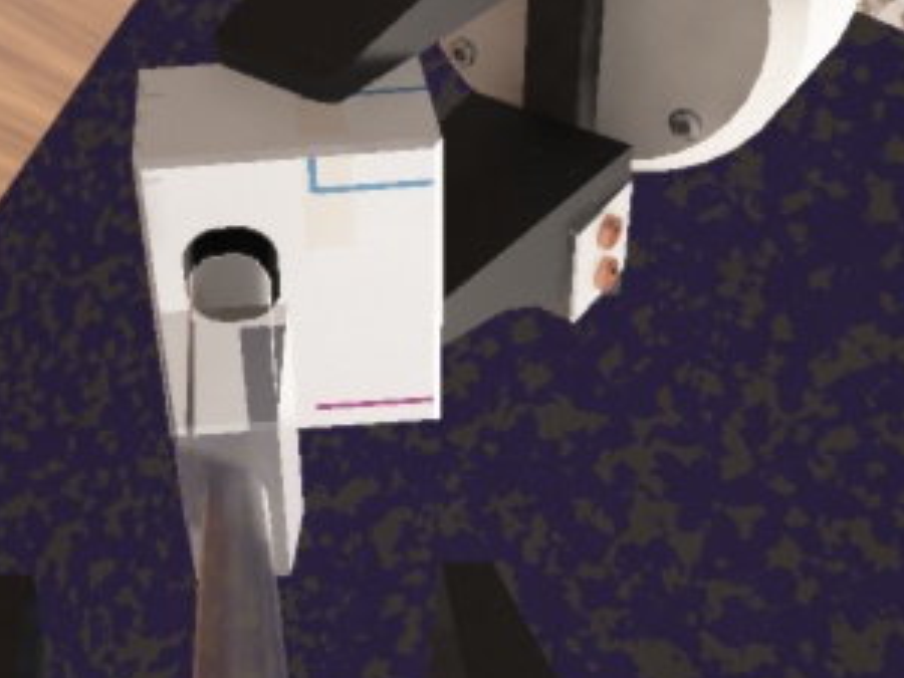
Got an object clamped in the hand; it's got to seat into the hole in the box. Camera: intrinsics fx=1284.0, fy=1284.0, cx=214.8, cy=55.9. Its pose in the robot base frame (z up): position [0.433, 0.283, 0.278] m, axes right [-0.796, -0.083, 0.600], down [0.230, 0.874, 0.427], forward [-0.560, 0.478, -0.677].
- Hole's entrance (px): [231, 275]
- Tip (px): [230, 295]
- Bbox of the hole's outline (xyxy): [188, 231, 274, 317]
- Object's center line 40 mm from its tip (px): [239, 645]
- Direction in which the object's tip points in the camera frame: [-0.01, -0.50, 0.87]
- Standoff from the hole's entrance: 6.4 mm
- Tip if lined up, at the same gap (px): [233, 315]
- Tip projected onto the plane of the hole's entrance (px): [228, 256]
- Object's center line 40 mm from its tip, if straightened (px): [241, 646]

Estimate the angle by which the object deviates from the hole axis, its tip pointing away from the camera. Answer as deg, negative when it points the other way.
0

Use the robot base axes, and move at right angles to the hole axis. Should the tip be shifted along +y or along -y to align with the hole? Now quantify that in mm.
+y, 2.6 mm

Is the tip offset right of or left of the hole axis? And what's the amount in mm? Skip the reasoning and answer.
Left, 0.3 mm

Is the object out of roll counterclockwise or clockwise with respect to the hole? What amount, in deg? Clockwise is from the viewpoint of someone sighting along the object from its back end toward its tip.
0 degrees

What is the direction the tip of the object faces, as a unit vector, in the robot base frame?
[-0.59, -0.02, -0.80]

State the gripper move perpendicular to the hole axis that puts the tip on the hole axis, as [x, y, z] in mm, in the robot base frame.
[-0.5, 2.6, 0.3]

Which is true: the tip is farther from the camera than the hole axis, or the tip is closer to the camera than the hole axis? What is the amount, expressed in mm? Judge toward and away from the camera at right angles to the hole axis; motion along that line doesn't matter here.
Closer, 2.6 mm

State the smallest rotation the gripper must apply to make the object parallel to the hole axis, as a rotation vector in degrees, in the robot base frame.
[0, 0, 0]
